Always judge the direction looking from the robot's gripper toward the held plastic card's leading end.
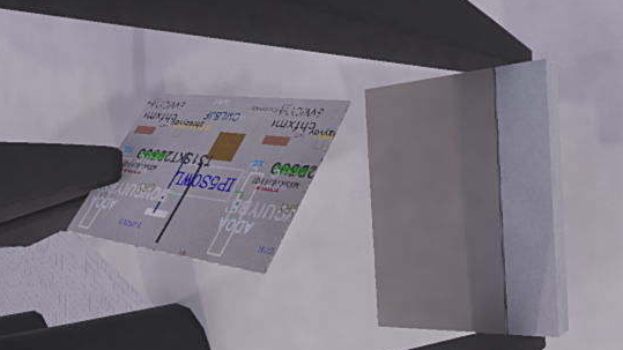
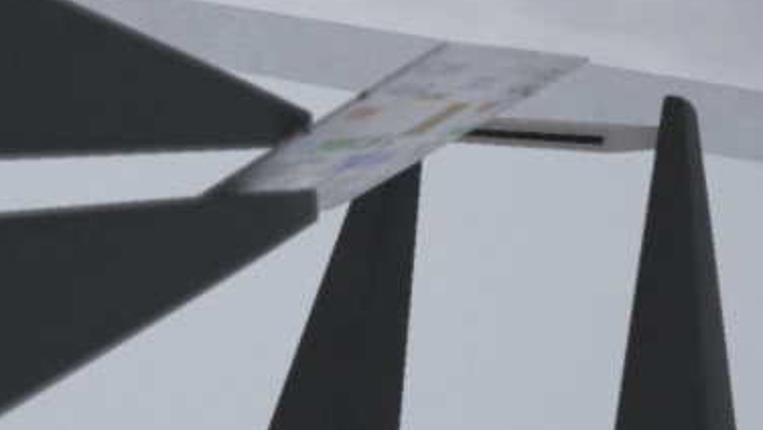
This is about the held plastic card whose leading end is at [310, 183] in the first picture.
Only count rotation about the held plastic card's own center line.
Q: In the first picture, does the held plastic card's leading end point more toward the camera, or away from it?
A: Toward
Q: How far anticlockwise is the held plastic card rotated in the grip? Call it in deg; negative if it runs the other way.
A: 26
